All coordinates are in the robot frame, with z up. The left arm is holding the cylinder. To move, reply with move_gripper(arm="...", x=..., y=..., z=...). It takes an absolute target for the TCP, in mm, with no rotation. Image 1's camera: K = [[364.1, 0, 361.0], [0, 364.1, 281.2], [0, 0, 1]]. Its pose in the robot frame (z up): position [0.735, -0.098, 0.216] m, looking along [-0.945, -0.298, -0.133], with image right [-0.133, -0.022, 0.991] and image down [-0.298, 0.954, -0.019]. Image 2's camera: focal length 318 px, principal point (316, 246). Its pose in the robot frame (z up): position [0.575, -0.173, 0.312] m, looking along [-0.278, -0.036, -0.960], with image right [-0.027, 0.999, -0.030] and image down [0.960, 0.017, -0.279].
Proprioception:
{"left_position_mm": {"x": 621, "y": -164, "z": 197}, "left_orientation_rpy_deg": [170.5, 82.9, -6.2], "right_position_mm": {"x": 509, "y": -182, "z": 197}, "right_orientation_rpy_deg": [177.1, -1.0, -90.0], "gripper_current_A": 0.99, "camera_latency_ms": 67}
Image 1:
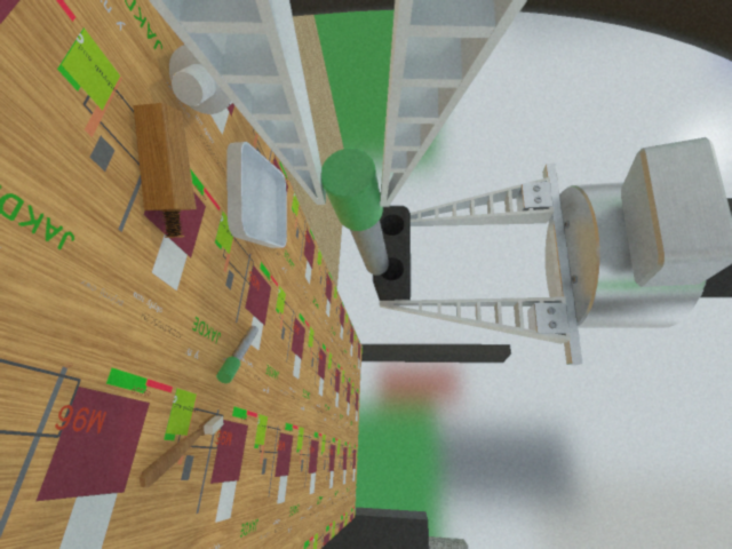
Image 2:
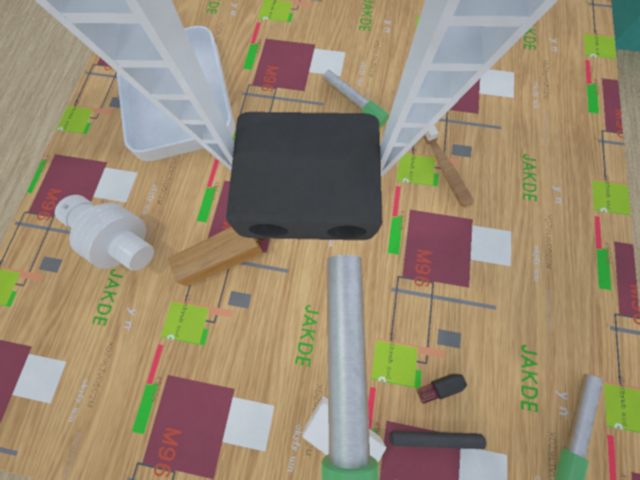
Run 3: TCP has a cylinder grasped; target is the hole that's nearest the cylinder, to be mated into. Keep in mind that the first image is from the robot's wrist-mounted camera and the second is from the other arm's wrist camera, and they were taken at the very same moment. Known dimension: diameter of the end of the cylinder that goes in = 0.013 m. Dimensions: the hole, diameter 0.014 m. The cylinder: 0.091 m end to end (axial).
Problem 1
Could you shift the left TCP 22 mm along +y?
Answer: move_gripper(arm="left", x=621, y=-142, z=197)
